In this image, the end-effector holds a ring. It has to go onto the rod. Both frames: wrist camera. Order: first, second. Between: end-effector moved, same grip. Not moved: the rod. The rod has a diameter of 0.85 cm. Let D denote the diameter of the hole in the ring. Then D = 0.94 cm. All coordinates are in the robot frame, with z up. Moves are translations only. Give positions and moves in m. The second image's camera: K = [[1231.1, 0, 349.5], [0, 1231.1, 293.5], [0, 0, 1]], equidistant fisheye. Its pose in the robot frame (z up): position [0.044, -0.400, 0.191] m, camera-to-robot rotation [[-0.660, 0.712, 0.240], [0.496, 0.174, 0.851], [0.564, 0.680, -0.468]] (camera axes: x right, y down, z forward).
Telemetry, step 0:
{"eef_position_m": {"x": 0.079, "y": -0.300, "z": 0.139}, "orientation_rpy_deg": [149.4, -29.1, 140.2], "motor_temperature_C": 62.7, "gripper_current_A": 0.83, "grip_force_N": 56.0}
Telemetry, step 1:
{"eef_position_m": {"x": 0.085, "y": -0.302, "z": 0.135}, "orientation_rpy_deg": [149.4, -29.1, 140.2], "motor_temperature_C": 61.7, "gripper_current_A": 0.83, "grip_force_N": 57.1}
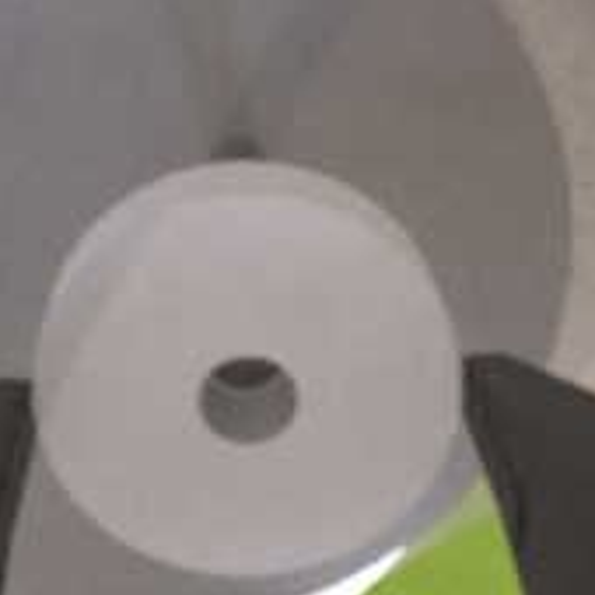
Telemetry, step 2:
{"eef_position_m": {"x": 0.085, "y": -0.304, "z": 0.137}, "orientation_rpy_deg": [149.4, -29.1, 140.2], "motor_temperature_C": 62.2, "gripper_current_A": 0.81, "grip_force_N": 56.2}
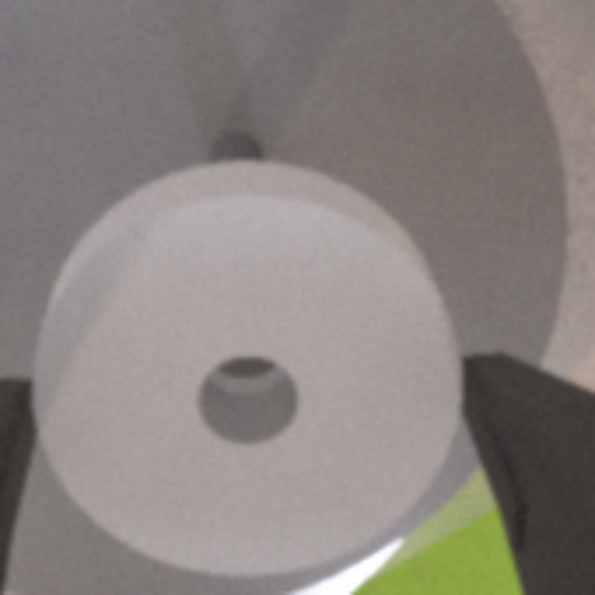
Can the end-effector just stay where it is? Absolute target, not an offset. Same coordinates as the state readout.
{"x": 0.085, "y": -0.304, "z": 0.137}
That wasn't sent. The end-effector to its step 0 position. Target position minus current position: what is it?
{"x": -0.006, "y": 0.004, "z": 0.002}
